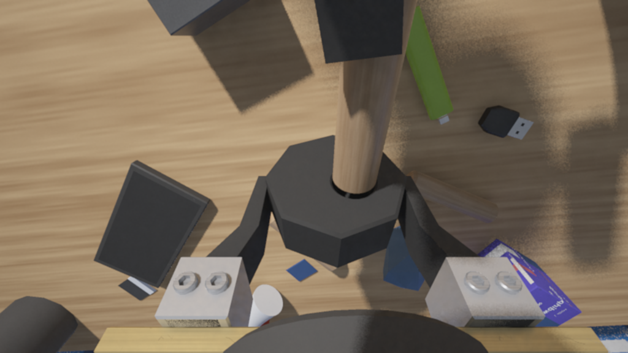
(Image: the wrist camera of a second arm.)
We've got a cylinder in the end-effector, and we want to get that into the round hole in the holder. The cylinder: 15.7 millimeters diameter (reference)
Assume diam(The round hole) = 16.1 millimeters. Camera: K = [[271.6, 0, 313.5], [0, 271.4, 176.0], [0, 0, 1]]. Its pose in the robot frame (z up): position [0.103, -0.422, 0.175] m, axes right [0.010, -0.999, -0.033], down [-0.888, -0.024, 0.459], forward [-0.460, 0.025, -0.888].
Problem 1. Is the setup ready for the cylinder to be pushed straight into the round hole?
Yes. It's lined up and straight, so guide it straight in.
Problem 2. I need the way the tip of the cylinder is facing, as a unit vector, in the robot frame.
[-0.96, 0.00, -0.29]
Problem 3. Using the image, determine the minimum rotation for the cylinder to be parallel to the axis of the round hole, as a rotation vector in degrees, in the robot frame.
[0, 0, 0]
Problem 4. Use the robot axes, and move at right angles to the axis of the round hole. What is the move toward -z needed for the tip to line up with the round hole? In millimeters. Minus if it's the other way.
0.0
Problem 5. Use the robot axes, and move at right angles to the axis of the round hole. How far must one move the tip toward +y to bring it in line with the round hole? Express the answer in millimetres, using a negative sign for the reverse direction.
0.0
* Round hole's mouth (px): (353, 181)
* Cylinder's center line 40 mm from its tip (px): (369, 74)
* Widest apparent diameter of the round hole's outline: 44 px
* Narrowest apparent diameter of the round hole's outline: 31 px
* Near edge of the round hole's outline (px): (351, 197)
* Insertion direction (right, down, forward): [0.00, 0.71, 0.70]
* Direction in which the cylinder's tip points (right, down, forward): [0.00, 0.71, 0.70]
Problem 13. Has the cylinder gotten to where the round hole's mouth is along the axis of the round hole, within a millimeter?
Yes
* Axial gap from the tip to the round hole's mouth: 0.2 mm
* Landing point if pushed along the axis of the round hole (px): (353, 181)
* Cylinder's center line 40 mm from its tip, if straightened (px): (369, 74)
